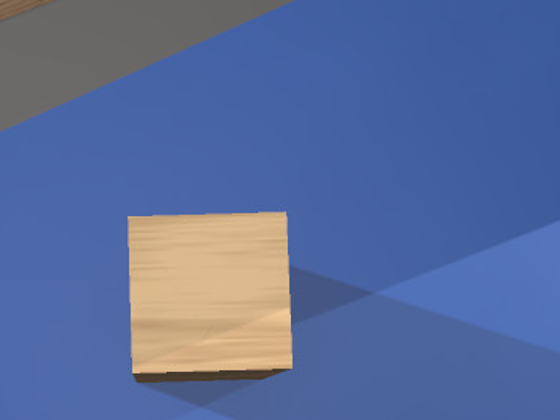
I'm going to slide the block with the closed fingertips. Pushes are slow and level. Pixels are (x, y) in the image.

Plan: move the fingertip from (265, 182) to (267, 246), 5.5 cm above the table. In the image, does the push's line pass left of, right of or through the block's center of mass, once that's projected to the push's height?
Right of it

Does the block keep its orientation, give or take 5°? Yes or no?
No
